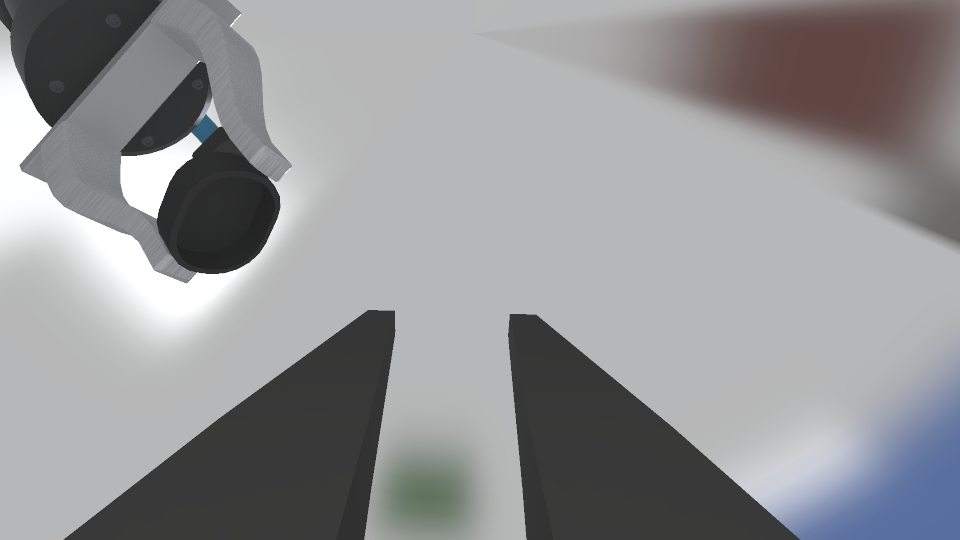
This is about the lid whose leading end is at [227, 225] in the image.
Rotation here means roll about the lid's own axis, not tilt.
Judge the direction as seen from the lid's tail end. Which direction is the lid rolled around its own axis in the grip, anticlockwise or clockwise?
clockwise
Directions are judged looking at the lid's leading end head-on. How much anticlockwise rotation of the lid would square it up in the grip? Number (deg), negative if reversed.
-20
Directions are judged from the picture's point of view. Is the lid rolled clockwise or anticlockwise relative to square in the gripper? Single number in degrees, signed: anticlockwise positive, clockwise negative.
+20
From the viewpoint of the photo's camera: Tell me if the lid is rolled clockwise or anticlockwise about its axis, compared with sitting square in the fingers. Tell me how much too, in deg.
20° anticlockwise
